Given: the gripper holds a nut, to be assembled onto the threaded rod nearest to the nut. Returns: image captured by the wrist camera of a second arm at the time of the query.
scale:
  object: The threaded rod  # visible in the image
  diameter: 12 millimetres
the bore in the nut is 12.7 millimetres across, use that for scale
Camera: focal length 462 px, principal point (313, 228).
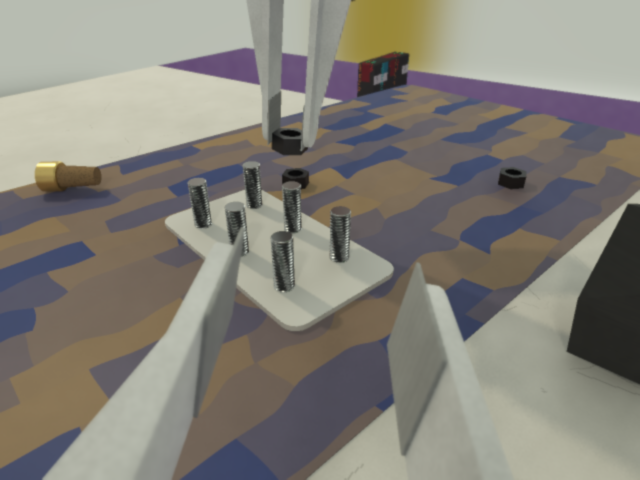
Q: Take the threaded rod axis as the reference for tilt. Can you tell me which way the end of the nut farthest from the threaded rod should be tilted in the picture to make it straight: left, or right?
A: Left
